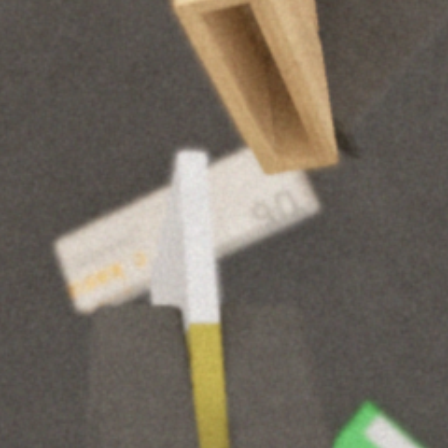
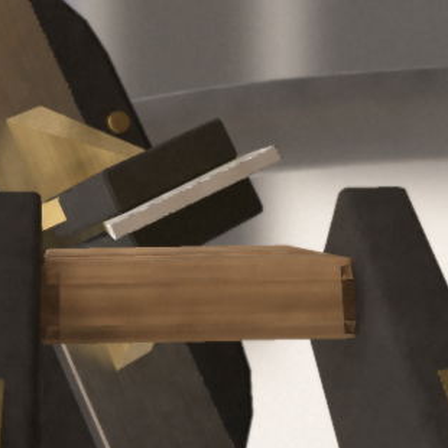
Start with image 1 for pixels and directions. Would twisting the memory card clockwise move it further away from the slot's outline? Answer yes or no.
Yes
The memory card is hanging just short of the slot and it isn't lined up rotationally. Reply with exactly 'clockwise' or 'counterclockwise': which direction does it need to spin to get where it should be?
counterclockwise
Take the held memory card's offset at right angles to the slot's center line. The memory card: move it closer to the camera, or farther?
Closer
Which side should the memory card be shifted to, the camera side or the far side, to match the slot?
The camera side, 6.9 mm.
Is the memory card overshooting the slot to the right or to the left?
left
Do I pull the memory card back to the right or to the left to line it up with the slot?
right
